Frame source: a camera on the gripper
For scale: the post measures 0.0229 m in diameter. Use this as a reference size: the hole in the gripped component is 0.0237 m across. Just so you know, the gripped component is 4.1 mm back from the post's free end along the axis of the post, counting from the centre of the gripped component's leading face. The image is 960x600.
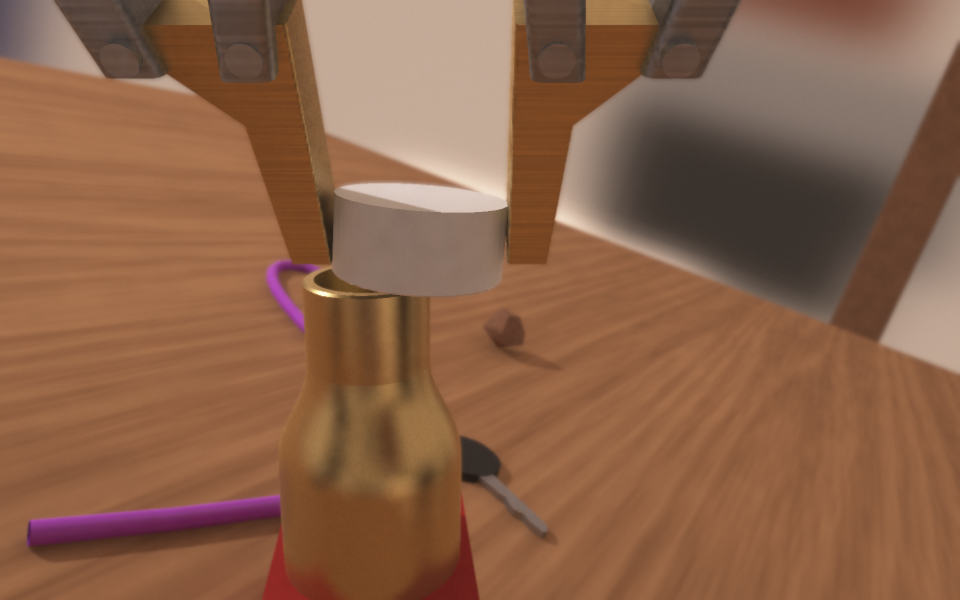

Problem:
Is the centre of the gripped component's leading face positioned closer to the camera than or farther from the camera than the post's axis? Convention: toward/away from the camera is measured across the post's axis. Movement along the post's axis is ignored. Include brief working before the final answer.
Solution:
Leading end at (417, 273), post at (366, 277)
Gap along the axis ≈ 4.1 mm
Pushed straight on, it lands at (417, 297)
Its miss has a component of 19.9 px closer to the camera
Scale that way ≈ 1.64 px/mm
Offset = 19.9 / 1.64 = 12.1 mm
=> closer
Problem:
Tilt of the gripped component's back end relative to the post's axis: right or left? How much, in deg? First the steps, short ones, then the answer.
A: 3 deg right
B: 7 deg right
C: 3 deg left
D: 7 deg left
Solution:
Leading end at (417, 273)
10 mm back along its center line: (421, 213)
If it were straight, that would be at (417, 213)
The difference has a component of 4.0 px right
At about 6.25 px/mm, that's 4.0 / 6.25 = 0.6 mm
Its back end leans asin(0.6 / 10) = 3° that way, so its leading end points left
=> A
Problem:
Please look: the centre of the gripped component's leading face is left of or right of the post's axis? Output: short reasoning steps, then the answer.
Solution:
Leading end at (417, 273), post at (366, 277)
Gap along the axis ≈ 4.1 mm
Pushed straight on, it lands at (417, 297)
Its miss has a component of 50.6 px right
Scale that way ≈ 5.81 px/mm
Offset = 50.6 / 5.81 = 8.7 mm
=> right
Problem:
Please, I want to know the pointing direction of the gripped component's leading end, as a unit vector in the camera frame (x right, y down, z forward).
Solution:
[-0.08, 0.96, 0.28]
